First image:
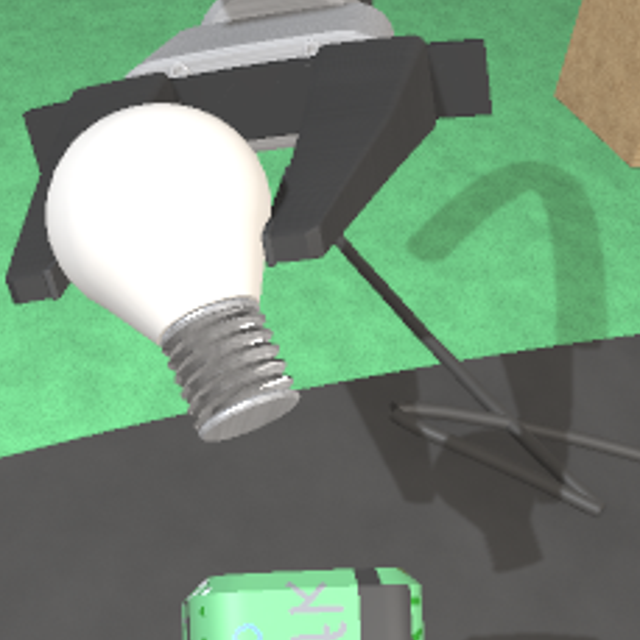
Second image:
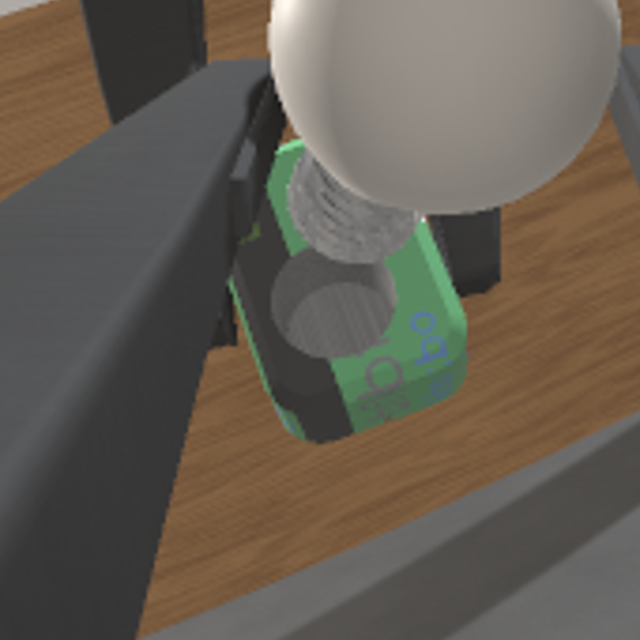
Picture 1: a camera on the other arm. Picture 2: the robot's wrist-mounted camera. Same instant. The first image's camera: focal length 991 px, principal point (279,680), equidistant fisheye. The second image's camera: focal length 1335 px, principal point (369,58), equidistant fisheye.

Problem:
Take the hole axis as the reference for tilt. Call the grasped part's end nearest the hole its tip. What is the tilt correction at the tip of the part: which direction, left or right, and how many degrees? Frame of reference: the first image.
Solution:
Left, 19.7°
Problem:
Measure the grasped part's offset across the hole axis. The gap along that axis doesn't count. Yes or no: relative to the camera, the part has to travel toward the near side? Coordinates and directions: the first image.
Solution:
No
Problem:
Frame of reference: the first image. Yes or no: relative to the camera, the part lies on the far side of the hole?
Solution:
No
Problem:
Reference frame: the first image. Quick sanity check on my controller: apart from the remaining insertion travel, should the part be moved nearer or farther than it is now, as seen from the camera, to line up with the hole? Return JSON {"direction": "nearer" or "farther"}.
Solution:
{"direction": "farther"}
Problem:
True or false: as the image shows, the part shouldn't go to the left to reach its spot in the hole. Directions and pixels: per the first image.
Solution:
True
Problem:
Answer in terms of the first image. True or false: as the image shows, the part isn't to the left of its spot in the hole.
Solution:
False
